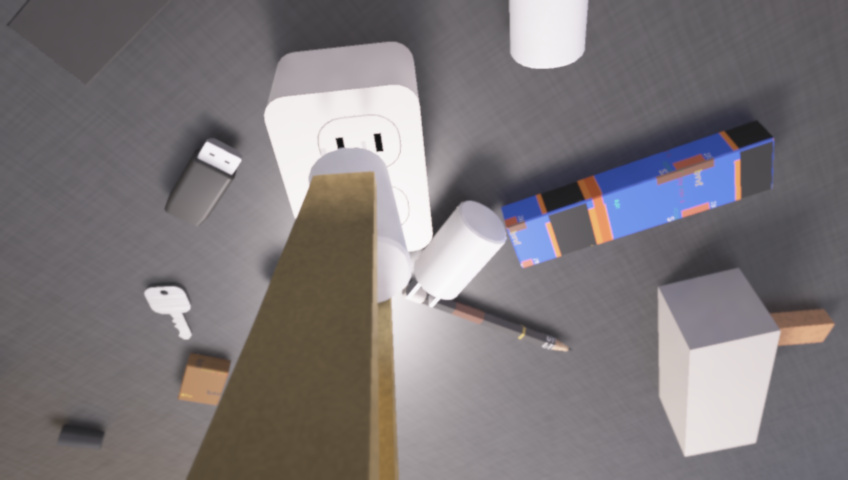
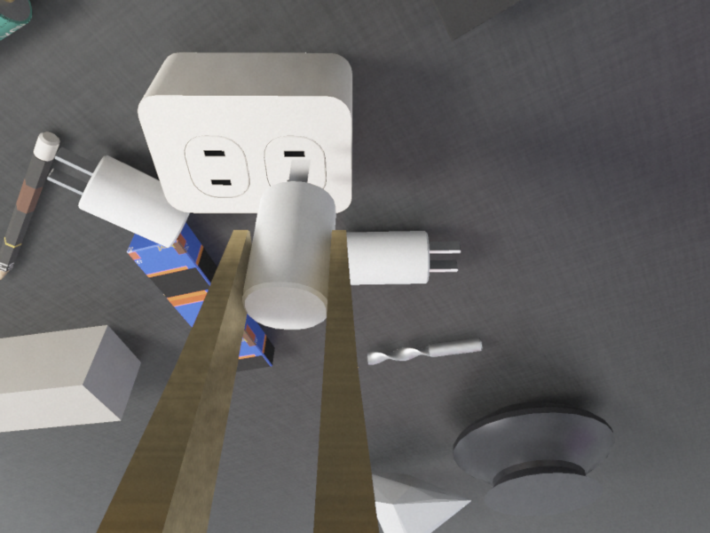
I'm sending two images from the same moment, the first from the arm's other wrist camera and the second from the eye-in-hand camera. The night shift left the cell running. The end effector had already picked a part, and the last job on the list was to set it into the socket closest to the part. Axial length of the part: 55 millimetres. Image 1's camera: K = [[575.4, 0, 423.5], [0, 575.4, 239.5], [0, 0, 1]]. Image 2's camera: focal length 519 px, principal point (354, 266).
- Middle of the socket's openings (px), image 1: (359, 144)
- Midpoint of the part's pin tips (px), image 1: (344, 152)
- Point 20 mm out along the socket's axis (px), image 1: (358, 180)
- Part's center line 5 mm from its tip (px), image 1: (346, 161)
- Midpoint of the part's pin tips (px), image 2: (302, 174)
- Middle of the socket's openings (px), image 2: (295, 168)
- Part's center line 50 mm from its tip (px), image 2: (287, 293)
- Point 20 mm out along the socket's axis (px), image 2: (290, 203)
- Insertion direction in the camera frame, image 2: [0.01, -0.72, 0.69]
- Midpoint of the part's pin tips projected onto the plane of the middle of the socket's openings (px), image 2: (304, 159)
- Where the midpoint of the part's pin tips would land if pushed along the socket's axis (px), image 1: (345, 136)
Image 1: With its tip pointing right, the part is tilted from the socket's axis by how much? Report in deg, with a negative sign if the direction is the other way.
-7
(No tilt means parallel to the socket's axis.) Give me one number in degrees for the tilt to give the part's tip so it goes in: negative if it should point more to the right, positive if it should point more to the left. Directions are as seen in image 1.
-7°
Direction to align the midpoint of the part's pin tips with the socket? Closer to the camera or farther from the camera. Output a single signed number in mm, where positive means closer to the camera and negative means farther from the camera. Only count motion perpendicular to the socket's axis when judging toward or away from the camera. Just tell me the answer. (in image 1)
-2.7
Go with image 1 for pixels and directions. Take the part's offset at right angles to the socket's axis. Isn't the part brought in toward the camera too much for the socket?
Yes
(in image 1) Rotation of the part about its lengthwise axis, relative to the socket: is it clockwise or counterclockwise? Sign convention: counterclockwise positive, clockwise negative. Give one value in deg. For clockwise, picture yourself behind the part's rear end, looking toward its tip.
0
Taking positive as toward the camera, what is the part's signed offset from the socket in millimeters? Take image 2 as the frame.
+4.7 mm
